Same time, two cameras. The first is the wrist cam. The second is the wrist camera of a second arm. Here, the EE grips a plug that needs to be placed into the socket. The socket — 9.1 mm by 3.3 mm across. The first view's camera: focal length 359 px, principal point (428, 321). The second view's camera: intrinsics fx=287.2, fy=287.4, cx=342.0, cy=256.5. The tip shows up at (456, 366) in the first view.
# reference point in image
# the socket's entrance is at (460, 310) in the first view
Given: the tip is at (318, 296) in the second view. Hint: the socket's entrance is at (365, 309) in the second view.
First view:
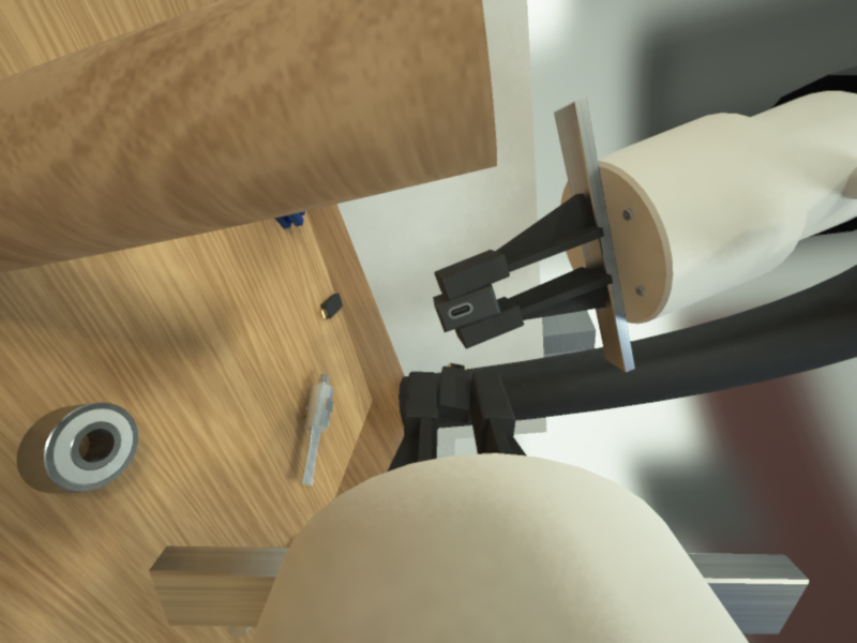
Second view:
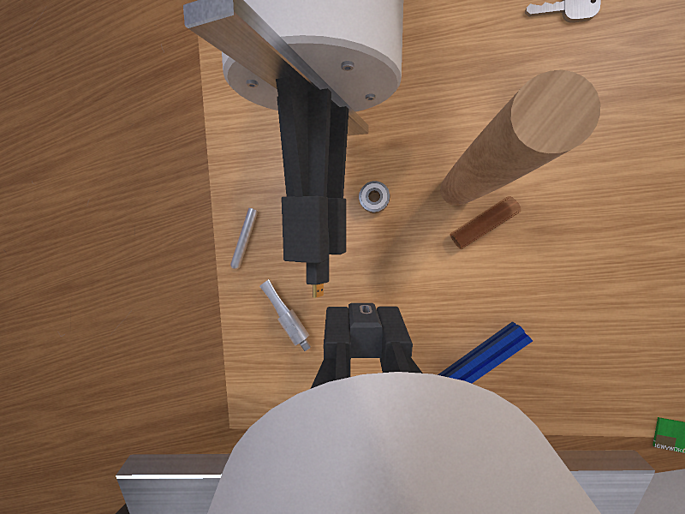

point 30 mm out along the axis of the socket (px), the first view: (470, 336)
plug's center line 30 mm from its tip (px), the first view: (453, 405)
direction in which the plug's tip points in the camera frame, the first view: [0.11, -0.39, 0.91]
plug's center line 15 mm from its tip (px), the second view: (317, 267)
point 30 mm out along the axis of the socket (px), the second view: (366, 248)
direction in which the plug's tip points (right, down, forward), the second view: [0.00, 1.00, 0.05]
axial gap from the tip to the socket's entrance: 2.9 mm
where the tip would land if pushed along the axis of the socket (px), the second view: (318, 301)
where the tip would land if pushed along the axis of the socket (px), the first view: (456, 363)
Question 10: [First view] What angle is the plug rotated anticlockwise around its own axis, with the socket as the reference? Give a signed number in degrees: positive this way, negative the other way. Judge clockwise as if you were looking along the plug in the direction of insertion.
-29.0
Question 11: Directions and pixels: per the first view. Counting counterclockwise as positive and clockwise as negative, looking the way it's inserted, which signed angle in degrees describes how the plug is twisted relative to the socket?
-29.0°
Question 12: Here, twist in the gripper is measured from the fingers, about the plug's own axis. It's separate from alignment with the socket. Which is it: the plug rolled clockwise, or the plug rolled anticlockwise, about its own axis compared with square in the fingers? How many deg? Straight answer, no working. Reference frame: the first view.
clockwise, 7.8 degrees
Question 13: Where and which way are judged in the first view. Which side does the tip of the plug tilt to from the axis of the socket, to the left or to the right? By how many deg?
right, 8.8 degrees
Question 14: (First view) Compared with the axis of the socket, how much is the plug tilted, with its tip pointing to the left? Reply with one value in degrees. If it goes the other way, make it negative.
-8.8
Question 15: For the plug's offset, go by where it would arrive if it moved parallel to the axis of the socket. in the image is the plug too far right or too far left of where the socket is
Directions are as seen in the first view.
too far left
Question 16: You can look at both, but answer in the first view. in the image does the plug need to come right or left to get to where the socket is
right
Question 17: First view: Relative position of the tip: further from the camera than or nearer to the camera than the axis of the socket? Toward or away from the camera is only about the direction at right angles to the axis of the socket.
further
